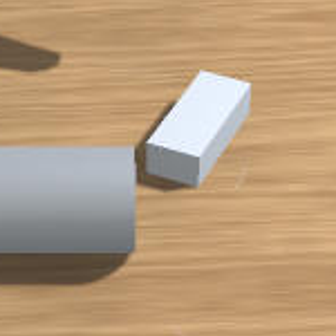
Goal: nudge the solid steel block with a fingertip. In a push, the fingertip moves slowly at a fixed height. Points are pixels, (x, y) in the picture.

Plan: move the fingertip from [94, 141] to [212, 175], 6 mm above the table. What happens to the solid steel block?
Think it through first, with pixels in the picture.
In the picture, it goes mostly right.
The center of mass is at [199, 127].
The push's line passes below the center of mass.
Pushing right, below the center of mass, turns it counterclockwise.
Answer: It slides, and turns counterclockwise by about 45° (seen from above).
